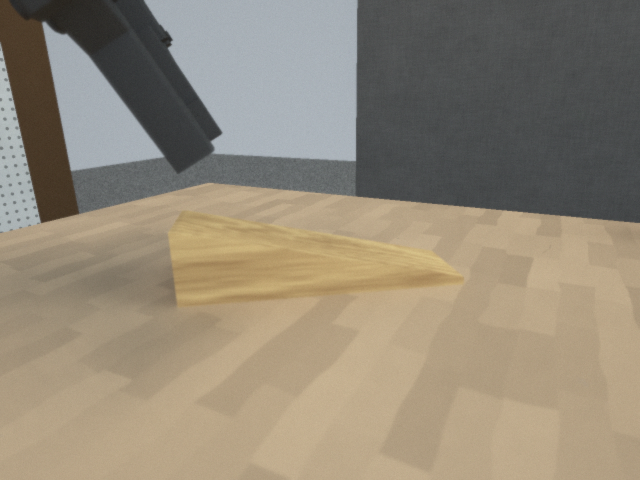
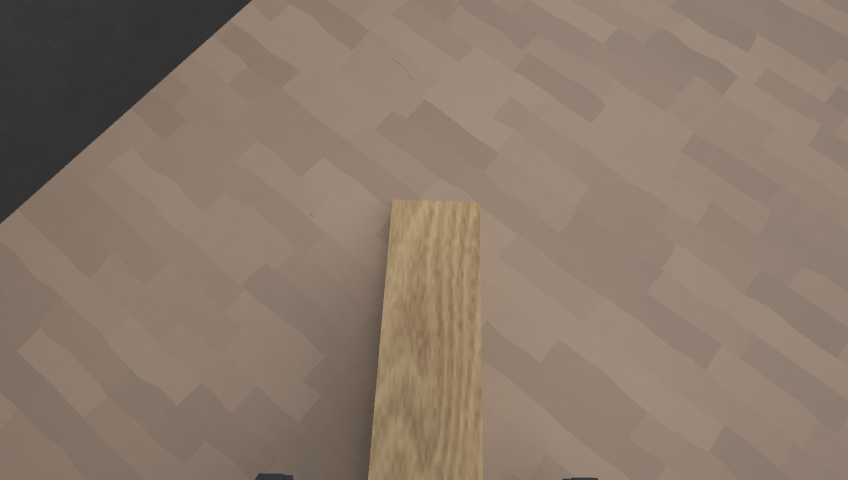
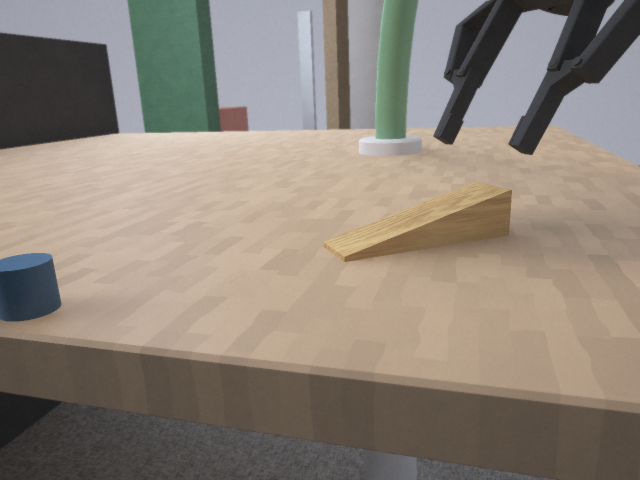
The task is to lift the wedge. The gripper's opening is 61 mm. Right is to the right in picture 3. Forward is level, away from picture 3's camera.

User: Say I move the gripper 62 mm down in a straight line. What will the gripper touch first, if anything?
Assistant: The table
